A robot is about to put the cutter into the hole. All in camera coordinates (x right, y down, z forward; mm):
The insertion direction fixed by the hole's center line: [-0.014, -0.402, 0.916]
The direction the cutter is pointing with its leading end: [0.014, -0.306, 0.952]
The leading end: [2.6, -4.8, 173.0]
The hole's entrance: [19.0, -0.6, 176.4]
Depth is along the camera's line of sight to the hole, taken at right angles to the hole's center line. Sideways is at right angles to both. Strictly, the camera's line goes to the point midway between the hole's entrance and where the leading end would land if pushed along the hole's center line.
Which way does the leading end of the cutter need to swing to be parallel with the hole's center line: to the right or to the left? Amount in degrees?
Left, 0.5°

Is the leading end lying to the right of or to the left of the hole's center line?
Left

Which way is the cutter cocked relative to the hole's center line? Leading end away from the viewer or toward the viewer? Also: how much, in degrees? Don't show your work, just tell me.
Away, 6.1°

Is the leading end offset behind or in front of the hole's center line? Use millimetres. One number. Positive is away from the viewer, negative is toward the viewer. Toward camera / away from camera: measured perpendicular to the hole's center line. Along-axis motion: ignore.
-8.3
